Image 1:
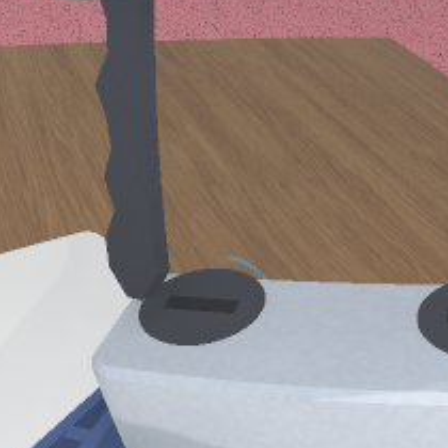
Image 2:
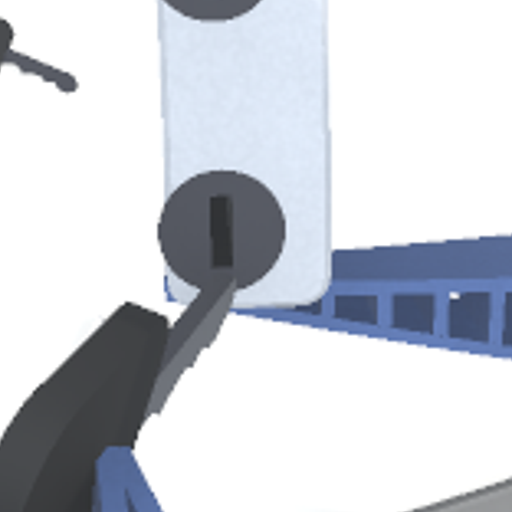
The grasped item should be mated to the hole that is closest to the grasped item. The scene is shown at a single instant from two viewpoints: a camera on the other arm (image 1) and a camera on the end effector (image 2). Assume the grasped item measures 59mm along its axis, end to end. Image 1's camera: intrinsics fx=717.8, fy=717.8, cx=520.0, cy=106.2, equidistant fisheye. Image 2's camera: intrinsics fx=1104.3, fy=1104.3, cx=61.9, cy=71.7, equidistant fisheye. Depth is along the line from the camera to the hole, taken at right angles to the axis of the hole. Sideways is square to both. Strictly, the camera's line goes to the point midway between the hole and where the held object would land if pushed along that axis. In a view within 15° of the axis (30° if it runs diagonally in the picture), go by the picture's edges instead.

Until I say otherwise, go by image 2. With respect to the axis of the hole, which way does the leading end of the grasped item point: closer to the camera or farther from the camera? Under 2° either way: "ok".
ok

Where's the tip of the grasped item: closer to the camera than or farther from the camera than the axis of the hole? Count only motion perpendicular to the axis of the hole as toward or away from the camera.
Farther

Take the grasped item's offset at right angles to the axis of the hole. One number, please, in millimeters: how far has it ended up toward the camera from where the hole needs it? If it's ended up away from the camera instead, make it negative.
-7.0 mm

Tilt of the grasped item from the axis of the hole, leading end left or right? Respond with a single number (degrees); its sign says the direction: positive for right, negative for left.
17

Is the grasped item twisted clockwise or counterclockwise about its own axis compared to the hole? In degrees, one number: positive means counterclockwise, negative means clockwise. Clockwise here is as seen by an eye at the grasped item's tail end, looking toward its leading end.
-18

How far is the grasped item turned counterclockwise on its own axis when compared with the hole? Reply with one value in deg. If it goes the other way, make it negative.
-18
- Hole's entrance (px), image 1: [201, 304]
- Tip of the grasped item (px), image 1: [141, 296]
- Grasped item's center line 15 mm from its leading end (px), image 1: [126, 154]
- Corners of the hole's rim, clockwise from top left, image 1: [171, 295], [240, 300], [233, 313], [163, 308]
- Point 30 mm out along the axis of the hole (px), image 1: [146, 15]
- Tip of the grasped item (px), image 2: [224, 295]
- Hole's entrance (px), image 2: [221, 232]
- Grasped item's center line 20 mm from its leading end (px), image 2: [166, 370]
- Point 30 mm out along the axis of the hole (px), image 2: [230, 336]
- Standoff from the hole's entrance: 0.6 mm
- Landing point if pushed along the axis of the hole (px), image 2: [224, 293]
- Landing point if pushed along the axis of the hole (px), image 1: [142, 300]

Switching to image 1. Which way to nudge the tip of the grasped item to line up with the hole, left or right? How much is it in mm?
6.1 mm right

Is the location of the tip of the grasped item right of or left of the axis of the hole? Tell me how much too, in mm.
6.1 mm left
